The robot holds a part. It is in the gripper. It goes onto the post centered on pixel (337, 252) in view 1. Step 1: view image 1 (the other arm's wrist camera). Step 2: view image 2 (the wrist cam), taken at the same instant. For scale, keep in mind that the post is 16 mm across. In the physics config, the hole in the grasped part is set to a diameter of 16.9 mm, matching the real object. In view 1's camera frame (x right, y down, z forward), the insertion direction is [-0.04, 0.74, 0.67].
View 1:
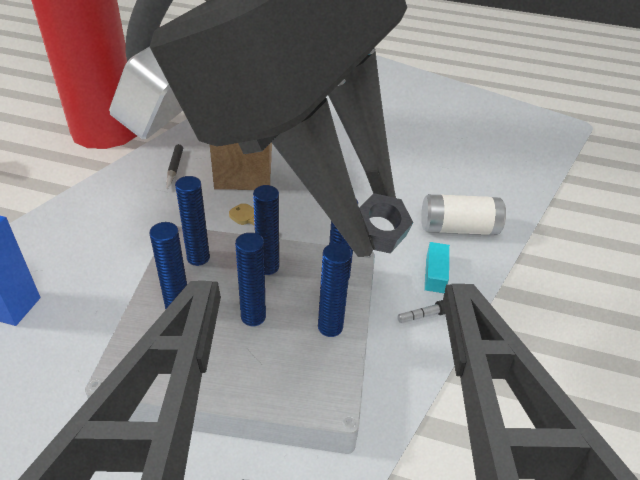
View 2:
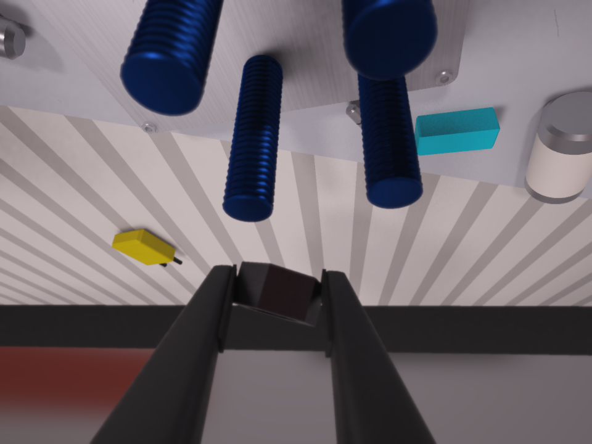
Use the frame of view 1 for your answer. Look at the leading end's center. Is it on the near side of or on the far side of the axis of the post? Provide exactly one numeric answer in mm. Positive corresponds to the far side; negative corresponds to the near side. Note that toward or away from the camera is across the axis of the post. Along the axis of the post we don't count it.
+6.6
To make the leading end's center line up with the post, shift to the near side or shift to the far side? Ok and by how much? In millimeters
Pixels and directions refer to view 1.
6.6 mm to the near side
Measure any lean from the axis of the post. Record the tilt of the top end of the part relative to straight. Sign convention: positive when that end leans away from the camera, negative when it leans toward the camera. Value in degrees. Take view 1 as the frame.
-16.1°
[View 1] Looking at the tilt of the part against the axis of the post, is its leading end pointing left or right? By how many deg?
7.5 deg left
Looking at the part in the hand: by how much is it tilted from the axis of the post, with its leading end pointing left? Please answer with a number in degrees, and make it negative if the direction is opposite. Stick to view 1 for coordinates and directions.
+7.5
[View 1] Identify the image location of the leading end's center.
(379, 230)
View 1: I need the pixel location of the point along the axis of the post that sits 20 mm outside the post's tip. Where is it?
(339, 224)
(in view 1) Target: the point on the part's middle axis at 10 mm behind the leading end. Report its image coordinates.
(383, 220)
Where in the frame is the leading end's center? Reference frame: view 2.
(284, 274)
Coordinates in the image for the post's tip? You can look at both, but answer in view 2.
(247, 210)
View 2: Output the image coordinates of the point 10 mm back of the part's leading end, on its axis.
(276, 303)
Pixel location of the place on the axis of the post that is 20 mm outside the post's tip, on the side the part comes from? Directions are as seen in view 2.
(240, 272)
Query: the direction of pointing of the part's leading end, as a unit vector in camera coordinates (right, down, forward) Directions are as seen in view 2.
[0.26, -0.92, 0.29]
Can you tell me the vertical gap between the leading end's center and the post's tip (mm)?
13.3
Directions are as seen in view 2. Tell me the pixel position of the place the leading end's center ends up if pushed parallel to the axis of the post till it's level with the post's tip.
(286, 238)
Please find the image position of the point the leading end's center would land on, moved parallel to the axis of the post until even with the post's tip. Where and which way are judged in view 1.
(376, 248)
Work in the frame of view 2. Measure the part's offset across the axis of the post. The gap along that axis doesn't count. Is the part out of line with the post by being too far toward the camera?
No
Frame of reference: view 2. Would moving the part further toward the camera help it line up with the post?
Yes
